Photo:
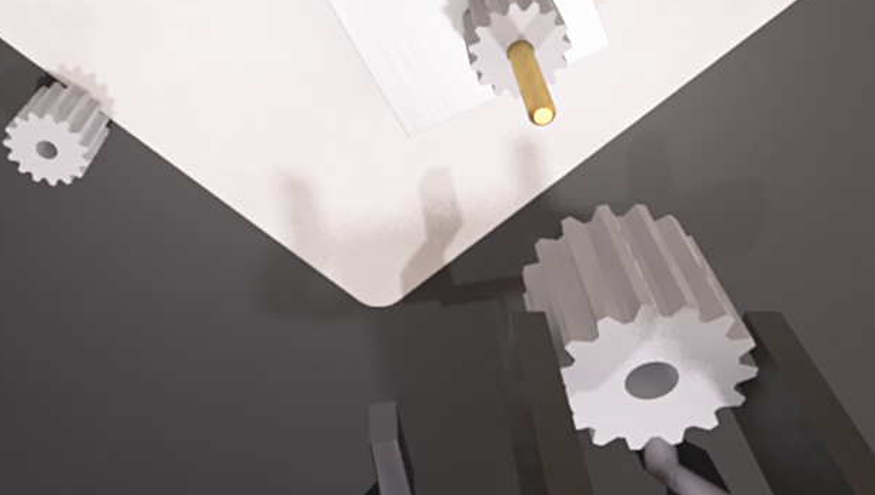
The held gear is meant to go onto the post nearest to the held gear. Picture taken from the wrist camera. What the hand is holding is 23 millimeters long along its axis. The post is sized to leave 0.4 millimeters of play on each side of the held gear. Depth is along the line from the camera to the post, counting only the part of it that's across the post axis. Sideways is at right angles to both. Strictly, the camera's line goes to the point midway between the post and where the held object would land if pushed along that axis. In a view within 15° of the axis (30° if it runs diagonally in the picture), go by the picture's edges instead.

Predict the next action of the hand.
Shift the held gear 1 mm left and 3 mm away from the camera. Then guide it straight on.
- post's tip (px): (543, 116)
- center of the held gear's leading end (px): (608, 275)
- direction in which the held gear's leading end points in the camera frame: [0.01, -0.54, 0.84]
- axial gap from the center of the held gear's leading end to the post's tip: 61 mm
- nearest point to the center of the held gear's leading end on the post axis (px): (606, 290)
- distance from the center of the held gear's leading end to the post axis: 3 mm
